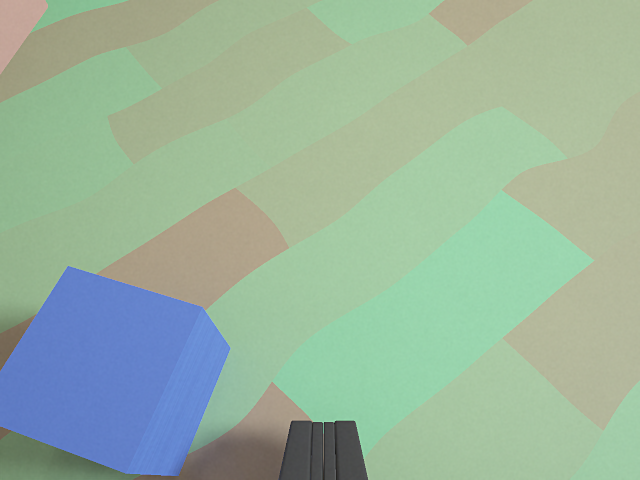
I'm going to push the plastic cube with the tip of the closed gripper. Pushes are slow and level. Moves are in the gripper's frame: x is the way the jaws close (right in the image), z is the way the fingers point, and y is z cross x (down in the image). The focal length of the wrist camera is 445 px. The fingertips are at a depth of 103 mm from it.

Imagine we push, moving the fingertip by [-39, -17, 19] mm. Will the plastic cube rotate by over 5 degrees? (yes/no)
yes

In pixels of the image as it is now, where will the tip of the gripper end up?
[171, 338]

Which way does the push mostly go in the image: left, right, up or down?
left
